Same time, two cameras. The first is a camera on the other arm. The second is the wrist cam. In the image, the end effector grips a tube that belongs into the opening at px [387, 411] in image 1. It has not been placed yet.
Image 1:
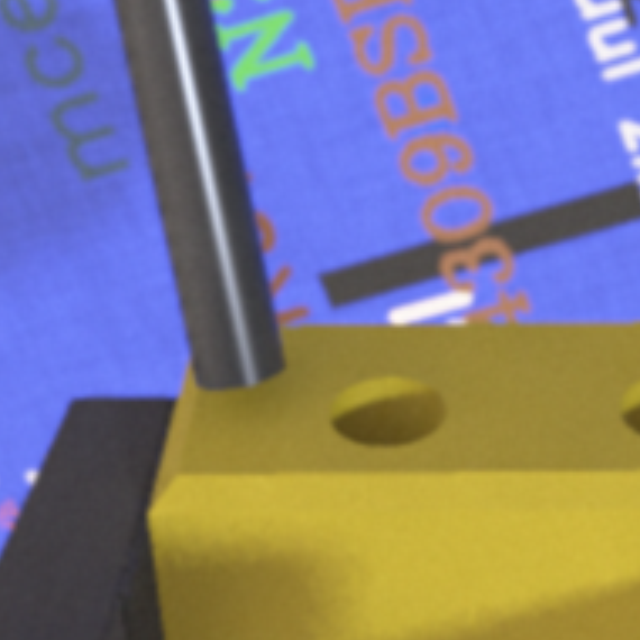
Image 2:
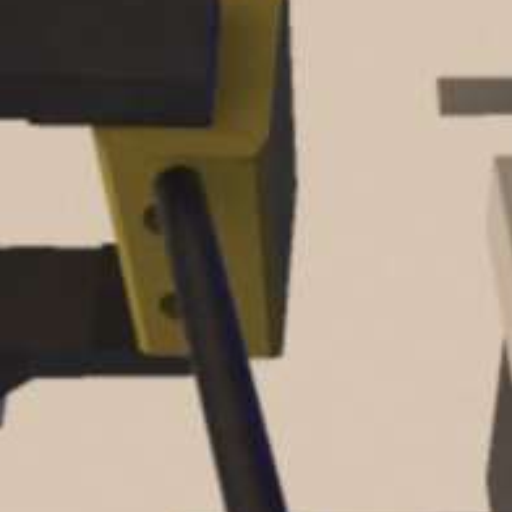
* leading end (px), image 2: (177,185)
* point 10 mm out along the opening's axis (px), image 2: (165,282)
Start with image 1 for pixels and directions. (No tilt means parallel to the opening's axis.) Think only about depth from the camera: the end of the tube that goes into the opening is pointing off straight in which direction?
Toward the camera
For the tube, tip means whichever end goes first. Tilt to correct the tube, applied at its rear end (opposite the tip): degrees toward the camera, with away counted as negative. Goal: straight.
17°
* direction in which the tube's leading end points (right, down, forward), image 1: [0.17, 0.96, 0.23]
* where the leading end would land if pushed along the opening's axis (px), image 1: (243,398)
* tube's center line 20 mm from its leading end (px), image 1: (184,106)
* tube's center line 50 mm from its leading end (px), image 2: (251,492)
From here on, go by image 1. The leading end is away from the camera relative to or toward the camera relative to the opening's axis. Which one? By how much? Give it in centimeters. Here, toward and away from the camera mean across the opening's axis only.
away, 0.32 cm
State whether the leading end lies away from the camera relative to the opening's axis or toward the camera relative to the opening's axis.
away
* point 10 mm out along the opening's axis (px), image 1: (381,294)
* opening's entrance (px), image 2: (173,221)
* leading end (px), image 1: (241,373)
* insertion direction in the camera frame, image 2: [0.06, -0.89, 0.44]
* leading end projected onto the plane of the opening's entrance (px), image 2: (179,171)
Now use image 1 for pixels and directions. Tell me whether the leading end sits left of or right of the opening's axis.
left
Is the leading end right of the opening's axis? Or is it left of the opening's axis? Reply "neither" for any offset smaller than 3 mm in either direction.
left
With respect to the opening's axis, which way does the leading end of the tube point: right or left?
right
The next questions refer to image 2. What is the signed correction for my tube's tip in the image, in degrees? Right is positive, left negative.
14°
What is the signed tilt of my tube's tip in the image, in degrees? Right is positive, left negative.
-14°
